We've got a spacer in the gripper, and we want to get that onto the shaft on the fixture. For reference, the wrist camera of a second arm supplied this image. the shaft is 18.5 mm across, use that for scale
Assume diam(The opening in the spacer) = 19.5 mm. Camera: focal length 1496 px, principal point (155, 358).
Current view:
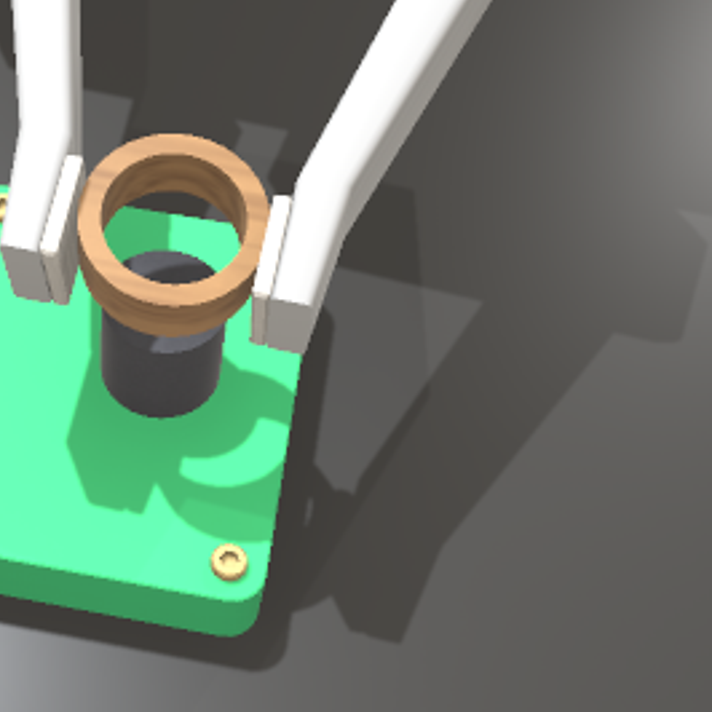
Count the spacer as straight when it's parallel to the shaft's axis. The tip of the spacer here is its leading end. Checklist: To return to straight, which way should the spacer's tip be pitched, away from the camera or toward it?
The tip should be pitched 12° toward the camera.
